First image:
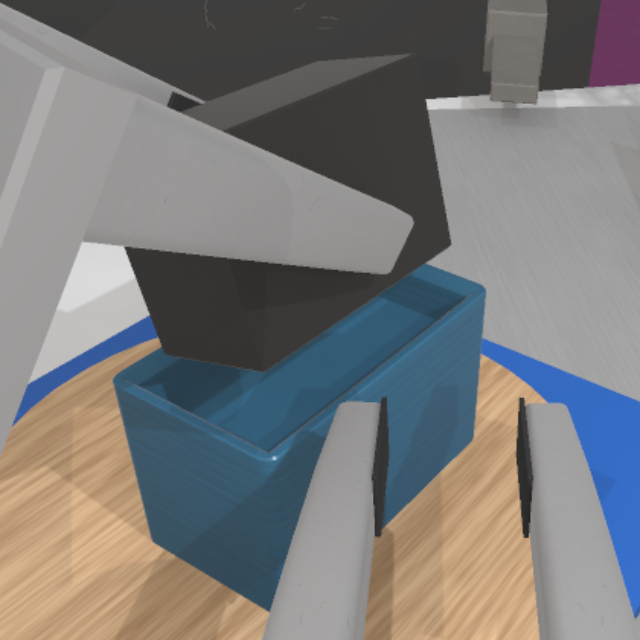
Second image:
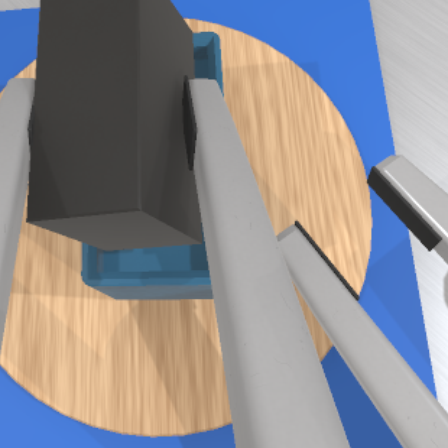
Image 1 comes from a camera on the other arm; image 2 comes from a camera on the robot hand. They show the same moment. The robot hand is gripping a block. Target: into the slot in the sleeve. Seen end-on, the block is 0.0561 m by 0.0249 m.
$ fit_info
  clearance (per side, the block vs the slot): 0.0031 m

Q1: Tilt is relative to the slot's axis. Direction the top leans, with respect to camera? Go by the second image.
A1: Away from the camera.
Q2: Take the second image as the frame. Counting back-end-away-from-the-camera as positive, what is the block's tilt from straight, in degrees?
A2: 5 degrees
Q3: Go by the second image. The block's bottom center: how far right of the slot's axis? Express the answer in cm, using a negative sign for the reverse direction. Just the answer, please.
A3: +0.05
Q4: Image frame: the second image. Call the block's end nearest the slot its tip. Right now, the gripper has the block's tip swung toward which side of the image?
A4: Right
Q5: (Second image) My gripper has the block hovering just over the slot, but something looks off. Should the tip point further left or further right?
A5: Further left.
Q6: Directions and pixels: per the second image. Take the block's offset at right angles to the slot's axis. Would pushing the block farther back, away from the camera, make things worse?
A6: Yes
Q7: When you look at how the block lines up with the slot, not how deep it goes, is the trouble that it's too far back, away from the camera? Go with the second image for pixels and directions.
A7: Yes
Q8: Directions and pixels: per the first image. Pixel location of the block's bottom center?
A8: x=318, y=297
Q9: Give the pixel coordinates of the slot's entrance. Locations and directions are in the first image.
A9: x=315, y=329
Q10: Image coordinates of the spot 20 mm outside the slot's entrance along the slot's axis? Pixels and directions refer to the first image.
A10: x=309, y=235
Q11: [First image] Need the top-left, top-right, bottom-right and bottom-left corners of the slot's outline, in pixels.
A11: x=135, y=376, x=350, y=244, x=467, y=288, x=267, y=443
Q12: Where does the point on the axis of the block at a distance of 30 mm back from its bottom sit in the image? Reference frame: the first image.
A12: x=275, y=137
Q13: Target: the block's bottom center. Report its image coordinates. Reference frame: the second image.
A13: x=151, y=138
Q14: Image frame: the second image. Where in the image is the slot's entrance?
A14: x=154, y=150
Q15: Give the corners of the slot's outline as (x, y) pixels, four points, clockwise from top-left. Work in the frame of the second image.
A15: x=98, y=50, x=207, y=42, x=219, y=269, x=95, y=271
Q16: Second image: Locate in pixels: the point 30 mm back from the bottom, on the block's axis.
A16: x=99, y=94
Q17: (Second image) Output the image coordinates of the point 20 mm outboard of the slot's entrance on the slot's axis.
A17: x=144, y=124
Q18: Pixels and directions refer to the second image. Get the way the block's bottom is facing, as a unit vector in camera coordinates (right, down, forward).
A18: [0.43, 0.34, 0.84]
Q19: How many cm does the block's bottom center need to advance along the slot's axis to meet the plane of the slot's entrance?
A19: 0.64 cm
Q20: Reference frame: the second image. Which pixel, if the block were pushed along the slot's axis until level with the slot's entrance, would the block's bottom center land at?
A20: x=154, y=145
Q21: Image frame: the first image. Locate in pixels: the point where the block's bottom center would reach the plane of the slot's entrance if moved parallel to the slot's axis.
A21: x=320, y=326
